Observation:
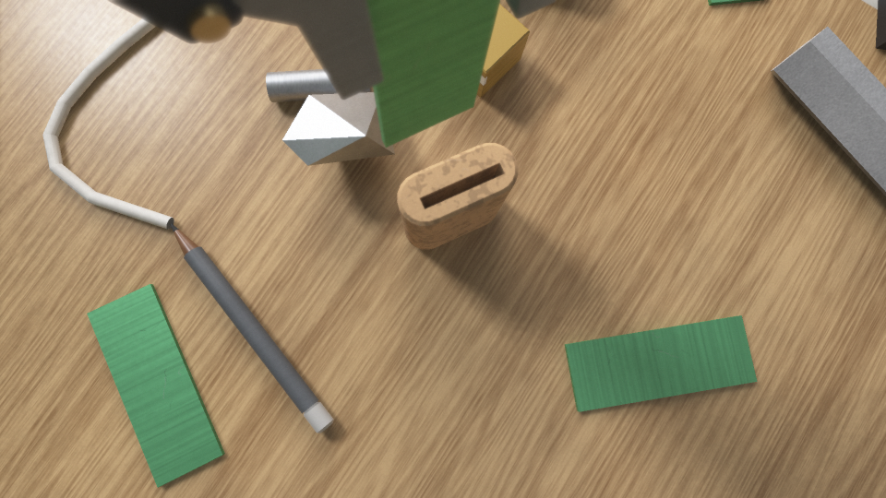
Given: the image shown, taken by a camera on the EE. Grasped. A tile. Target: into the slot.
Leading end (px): [428, 123]
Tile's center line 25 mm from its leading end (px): [430, 81]
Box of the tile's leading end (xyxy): [382, 100, 473, 148]
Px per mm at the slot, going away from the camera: 3.0
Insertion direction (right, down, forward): [-0.02, 0.14, 0.99]
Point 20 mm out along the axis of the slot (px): [466, 167]
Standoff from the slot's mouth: 27.4 mm
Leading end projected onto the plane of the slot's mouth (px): [428, 154]
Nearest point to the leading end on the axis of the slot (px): [468, 160]
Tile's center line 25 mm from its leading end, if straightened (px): [428, 83]
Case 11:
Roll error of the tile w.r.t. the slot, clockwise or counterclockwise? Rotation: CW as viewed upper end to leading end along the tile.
Counterclockwise
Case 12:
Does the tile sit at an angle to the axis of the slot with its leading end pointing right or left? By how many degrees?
Left, 1 degree
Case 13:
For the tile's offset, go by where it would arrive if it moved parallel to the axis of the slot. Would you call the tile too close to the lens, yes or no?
No
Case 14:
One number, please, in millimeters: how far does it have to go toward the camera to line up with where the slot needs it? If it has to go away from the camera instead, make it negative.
+9.1 mm
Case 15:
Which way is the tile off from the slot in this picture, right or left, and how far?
Left, 12.0 mm
